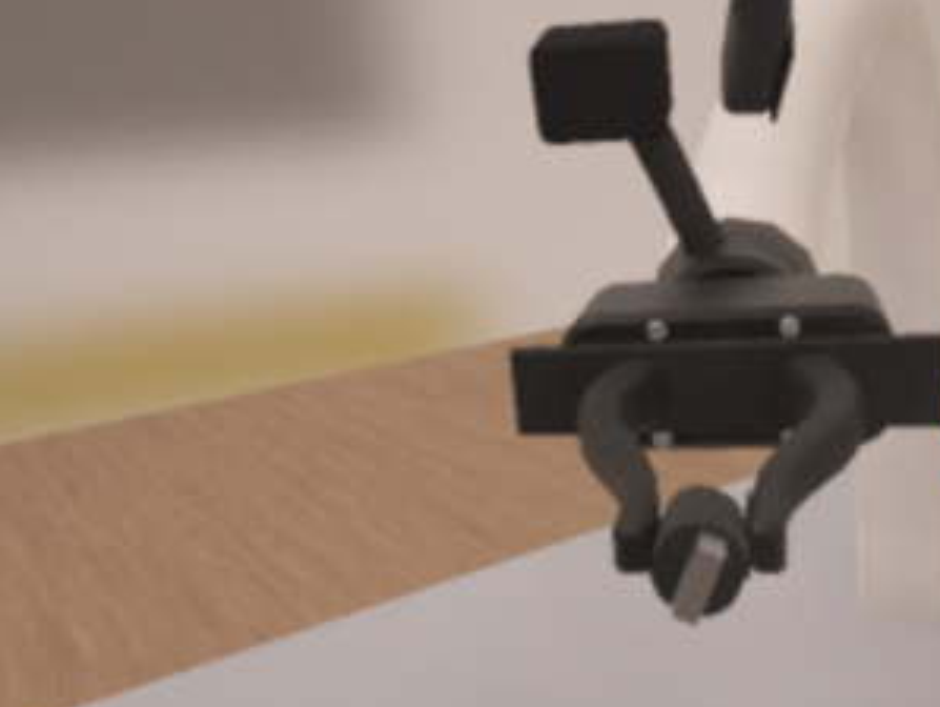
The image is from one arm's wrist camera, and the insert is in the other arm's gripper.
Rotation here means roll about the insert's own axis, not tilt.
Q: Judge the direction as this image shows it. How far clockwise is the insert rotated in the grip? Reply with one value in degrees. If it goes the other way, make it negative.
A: 23
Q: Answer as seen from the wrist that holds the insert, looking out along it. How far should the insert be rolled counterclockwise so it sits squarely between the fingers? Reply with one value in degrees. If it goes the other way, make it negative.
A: -23
